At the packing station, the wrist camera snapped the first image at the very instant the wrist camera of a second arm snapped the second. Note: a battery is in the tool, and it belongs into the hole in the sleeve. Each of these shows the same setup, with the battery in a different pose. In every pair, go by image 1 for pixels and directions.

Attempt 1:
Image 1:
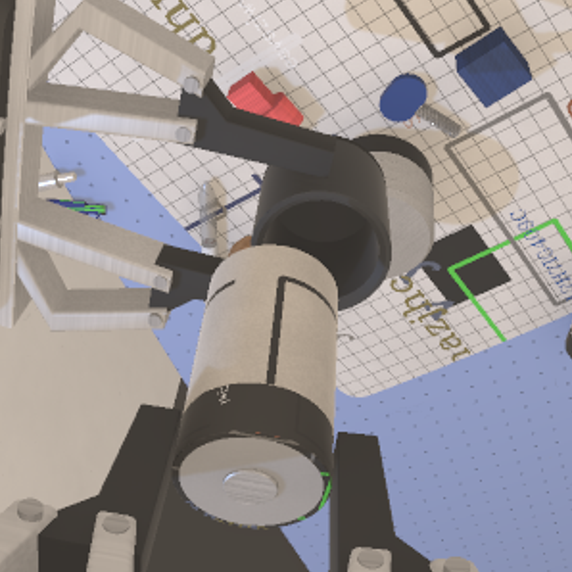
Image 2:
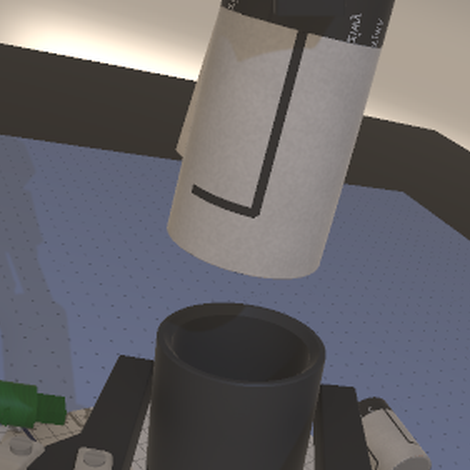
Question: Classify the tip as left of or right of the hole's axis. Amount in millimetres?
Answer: Left, 11.6 mm
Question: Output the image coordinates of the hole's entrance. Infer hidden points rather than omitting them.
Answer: (320, 255)

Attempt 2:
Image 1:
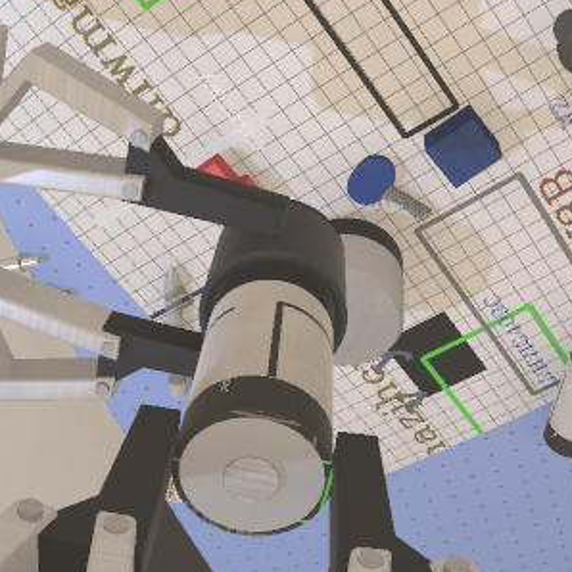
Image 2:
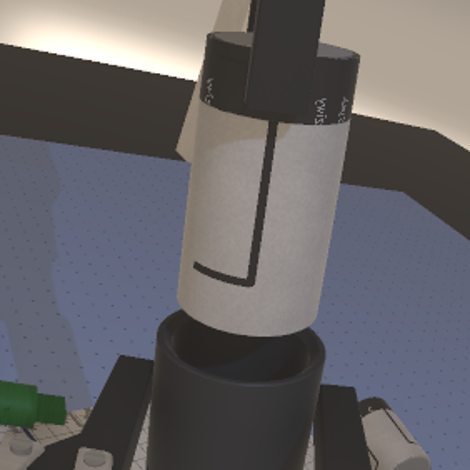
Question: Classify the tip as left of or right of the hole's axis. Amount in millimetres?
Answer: 0.0 mm
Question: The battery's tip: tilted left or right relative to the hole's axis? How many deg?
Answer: 0 deg
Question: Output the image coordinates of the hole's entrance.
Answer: (272, 318)
